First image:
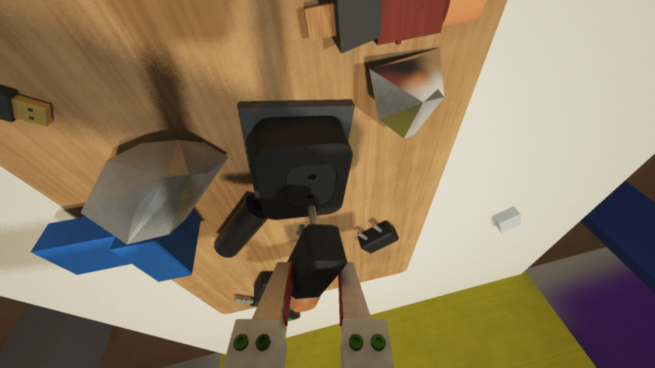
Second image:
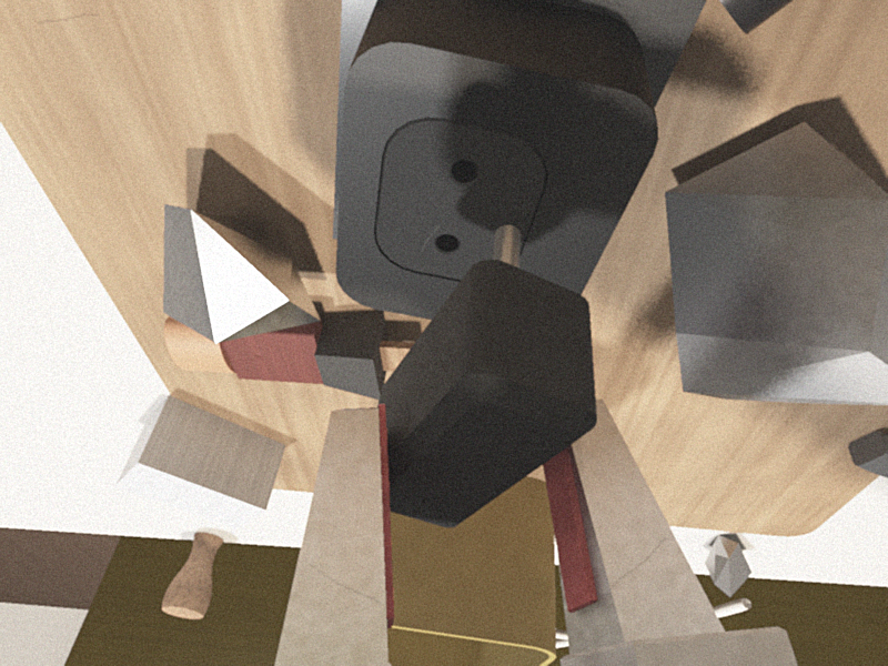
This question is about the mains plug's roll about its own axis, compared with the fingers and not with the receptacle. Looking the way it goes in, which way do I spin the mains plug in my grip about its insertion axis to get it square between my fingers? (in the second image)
Counterclockwise
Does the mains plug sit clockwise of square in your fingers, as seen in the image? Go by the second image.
Yes
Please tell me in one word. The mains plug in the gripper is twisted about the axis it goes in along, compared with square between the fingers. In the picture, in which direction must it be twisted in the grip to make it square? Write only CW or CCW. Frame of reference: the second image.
CCW
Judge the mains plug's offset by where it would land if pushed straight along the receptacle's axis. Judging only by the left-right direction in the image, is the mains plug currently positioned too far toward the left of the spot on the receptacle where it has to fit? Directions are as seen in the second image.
No
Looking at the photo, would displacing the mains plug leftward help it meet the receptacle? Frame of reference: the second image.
Yes
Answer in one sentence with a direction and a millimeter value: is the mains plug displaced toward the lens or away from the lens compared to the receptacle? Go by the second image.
It is displaced 3.5 mm toward the lens.
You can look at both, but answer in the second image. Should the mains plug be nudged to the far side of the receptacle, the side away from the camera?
Yes
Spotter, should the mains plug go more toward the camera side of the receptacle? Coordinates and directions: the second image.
No
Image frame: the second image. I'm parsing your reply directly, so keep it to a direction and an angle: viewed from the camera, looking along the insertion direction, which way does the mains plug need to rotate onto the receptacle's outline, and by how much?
counterclockwise 16°
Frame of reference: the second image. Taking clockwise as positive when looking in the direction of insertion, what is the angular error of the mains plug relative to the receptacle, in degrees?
16°
